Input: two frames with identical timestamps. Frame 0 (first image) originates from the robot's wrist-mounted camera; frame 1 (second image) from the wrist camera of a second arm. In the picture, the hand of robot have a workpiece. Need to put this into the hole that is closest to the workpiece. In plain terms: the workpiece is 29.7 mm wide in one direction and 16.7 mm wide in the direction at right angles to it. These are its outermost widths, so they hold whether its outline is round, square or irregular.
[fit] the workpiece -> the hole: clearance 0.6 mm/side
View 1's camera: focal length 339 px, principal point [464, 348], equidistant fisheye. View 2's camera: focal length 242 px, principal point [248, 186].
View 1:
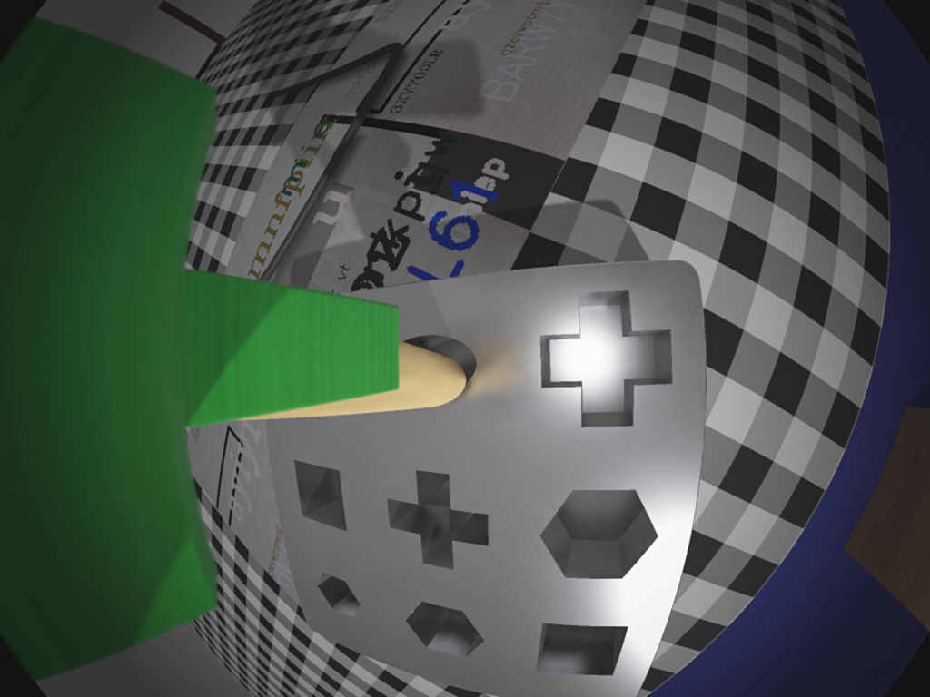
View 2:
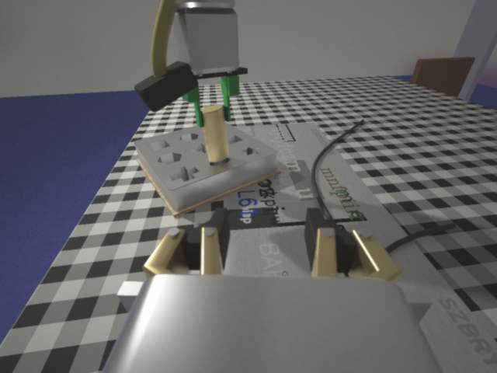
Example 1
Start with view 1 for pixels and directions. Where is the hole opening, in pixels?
[428, 364]
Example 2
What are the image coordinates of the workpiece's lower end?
[418, 379]
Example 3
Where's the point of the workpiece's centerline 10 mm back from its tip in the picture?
[403, 377]
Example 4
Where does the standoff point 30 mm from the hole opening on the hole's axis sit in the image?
[368, 366]
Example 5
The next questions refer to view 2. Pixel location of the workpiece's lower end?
[219, 157]
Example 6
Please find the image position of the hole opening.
[219, 161]
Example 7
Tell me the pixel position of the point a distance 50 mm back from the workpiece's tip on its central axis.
[214, 124]
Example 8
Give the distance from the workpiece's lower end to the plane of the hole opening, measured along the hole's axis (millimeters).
3.3 mm
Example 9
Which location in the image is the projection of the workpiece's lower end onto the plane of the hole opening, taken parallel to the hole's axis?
[219, 159]
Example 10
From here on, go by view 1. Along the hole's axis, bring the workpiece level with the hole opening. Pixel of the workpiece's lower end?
[423, 378]
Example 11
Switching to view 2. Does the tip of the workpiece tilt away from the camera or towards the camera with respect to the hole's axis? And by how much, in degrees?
Away, 7°
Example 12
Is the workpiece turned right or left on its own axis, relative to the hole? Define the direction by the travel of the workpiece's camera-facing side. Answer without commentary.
Left
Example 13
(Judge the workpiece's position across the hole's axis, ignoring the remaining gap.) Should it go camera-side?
Yes.
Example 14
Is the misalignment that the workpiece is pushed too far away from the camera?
Yes
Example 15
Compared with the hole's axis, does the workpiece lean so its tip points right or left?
Right
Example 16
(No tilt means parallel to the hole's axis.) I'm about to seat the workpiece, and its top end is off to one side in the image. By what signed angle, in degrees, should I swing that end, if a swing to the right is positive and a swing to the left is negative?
2°
